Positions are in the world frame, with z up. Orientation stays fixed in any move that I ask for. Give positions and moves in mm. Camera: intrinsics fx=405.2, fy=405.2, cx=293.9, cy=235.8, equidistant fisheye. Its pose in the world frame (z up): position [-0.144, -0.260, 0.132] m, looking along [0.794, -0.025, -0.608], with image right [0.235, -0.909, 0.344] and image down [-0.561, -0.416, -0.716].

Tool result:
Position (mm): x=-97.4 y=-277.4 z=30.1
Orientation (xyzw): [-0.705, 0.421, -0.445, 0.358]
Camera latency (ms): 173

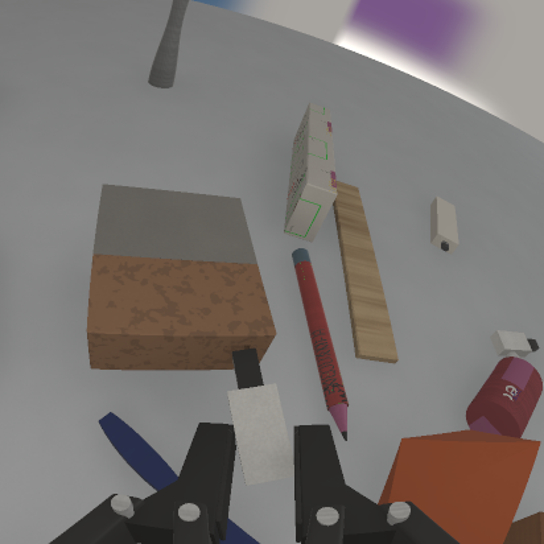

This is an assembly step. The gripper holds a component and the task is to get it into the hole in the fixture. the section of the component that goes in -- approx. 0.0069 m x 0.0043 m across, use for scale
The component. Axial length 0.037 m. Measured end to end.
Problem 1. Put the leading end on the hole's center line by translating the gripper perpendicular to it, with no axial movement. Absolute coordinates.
x=-98.6 y=-275.4 z=30.1
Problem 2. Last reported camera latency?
173 ms
